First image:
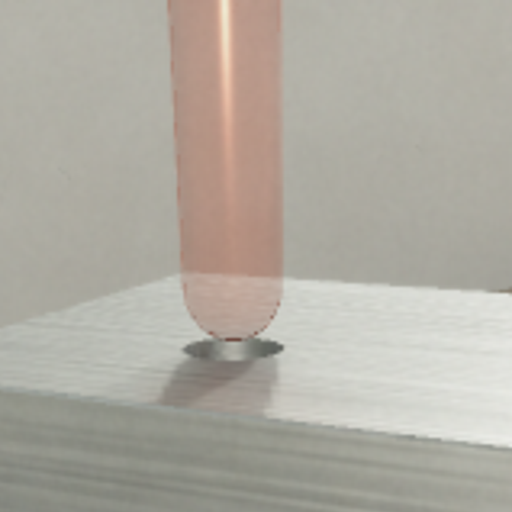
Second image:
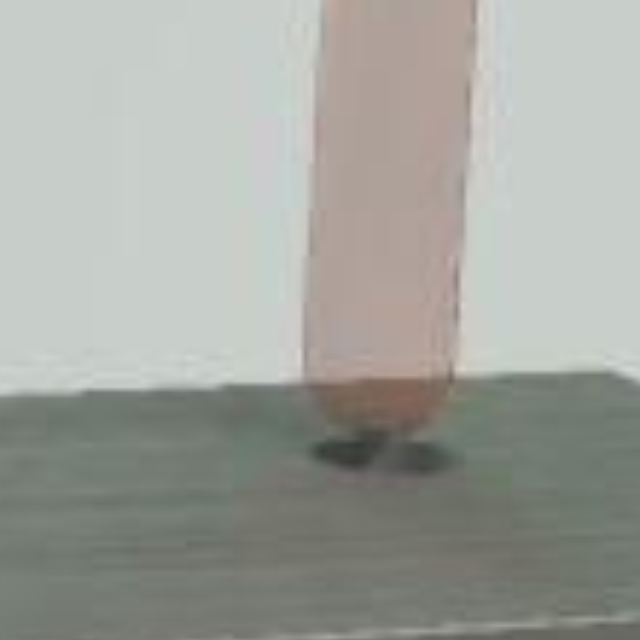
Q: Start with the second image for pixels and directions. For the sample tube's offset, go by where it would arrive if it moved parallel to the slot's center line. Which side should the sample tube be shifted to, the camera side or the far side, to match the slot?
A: The camera side, 0.7 mm.
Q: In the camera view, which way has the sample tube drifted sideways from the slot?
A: To the left
